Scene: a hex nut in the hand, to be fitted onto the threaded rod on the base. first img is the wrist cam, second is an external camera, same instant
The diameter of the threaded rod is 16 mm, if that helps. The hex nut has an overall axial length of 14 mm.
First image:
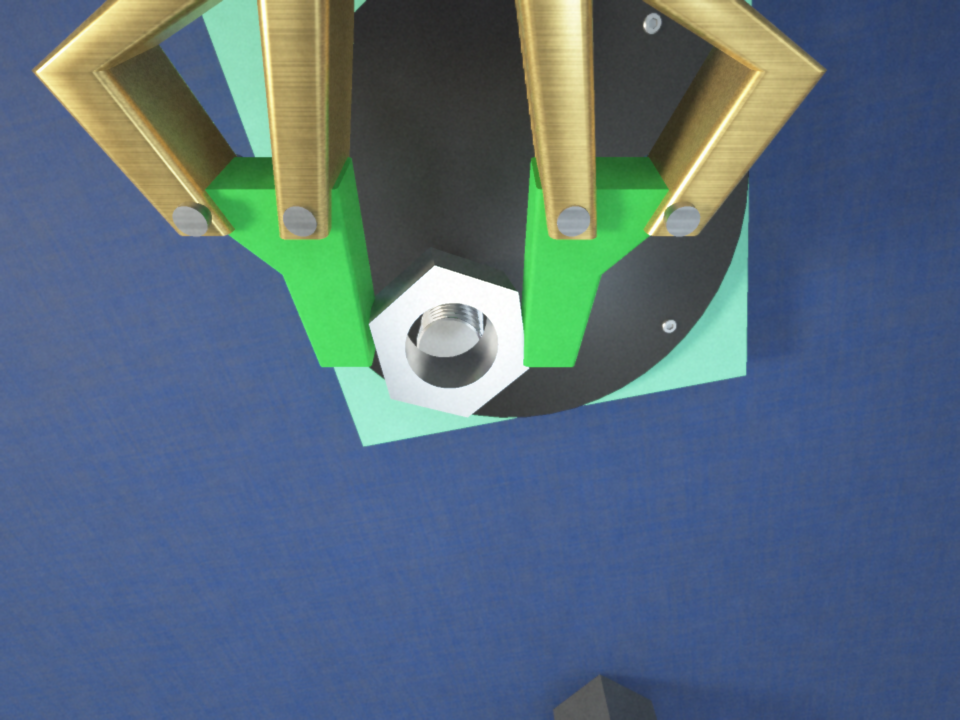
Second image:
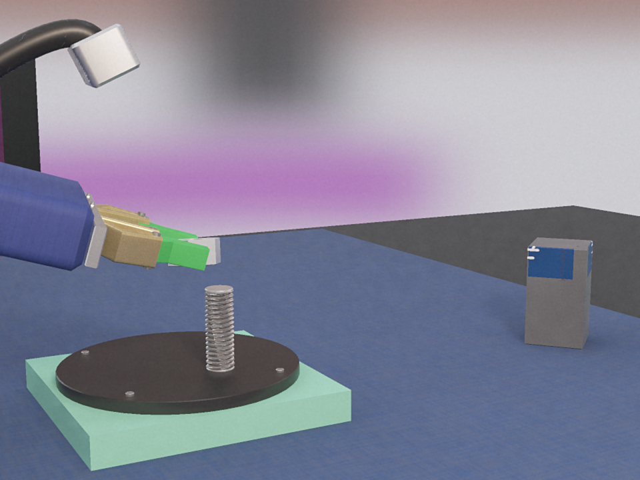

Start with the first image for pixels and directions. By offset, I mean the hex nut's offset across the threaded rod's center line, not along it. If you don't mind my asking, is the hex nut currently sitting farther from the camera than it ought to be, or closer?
closer
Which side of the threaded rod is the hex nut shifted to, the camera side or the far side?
The camera side, 12.7 mm.
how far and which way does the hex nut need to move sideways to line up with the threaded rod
1.6 mm right
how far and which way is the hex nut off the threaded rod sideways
1.6 mm left
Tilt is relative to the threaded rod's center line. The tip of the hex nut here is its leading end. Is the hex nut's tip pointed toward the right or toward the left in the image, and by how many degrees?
Toward the left, 7.3°
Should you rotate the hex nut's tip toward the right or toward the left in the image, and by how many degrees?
Toward the right, 7.3°
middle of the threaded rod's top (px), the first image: (450, 349)
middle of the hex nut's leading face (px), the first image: (445, 319)
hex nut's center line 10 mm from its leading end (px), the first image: (450, 339)
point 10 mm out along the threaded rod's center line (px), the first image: (448, 368)
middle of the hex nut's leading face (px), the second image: (194, 264)
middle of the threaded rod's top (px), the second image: (218, 287)
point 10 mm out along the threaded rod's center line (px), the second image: (218, 269)
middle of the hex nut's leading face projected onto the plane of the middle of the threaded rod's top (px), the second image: (195, 289)
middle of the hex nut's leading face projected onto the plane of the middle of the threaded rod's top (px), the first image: (448, 296)
